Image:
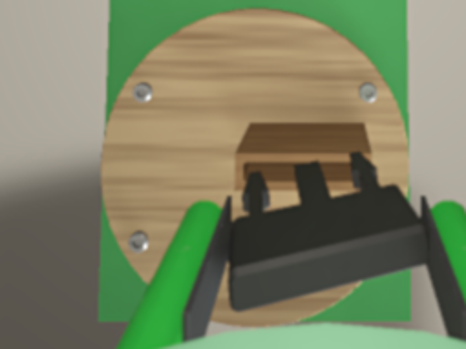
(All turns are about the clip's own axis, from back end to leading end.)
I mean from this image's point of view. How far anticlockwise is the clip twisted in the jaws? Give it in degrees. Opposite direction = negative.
6
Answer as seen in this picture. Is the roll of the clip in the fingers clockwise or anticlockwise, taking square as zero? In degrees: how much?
6 degrees anticlockwise
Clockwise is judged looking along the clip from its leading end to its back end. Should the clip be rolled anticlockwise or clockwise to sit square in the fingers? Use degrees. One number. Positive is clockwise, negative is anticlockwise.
-6
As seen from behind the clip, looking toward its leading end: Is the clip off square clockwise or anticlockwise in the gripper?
anticlockwise
